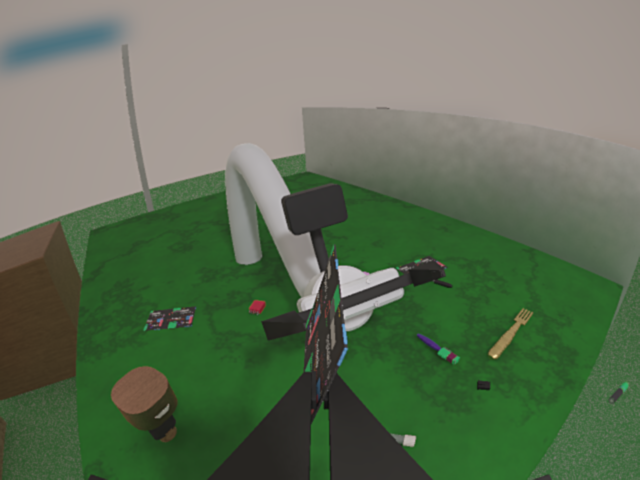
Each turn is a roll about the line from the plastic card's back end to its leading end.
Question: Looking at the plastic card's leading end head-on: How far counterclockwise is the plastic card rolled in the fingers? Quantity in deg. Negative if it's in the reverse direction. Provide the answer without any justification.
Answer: 17
